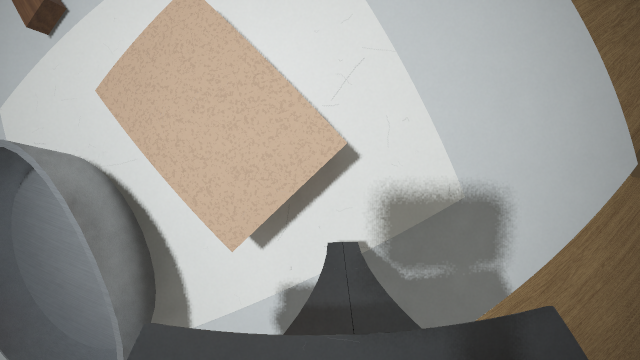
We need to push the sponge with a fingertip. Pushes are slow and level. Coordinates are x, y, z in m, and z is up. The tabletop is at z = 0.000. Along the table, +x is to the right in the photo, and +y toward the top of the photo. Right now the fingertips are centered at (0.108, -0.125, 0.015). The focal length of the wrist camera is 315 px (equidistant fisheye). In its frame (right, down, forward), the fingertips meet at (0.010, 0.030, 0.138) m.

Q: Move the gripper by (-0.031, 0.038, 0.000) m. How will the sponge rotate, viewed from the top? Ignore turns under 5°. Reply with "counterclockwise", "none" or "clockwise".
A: none
